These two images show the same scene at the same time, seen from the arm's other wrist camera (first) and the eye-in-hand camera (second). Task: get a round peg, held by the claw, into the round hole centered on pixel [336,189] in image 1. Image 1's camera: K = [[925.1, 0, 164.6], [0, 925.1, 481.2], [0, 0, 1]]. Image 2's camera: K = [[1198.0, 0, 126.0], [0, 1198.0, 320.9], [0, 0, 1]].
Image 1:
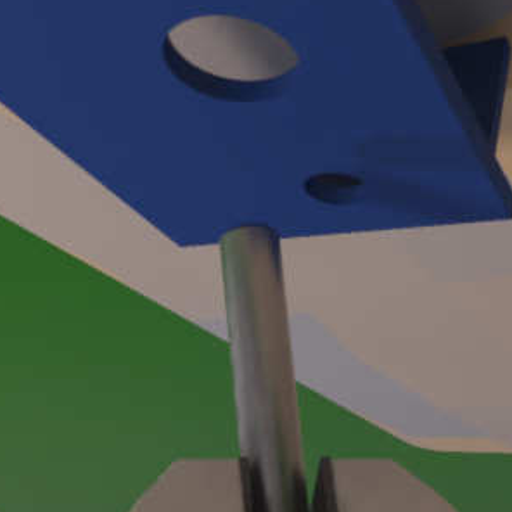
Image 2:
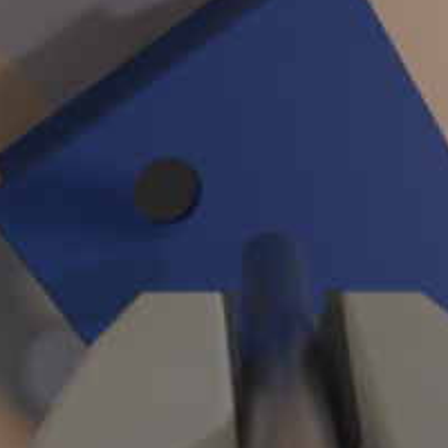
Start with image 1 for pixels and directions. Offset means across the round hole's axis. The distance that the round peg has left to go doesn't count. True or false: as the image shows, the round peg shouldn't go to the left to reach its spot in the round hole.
True
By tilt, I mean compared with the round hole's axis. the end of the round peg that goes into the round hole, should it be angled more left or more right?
right
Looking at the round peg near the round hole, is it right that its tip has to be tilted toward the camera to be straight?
No
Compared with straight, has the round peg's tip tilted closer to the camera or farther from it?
Closer to the camera.
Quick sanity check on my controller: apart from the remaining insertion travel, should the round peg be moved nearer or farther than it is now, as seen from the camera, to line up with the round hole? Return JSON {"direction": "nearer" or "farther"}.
{"direction": "farther"}
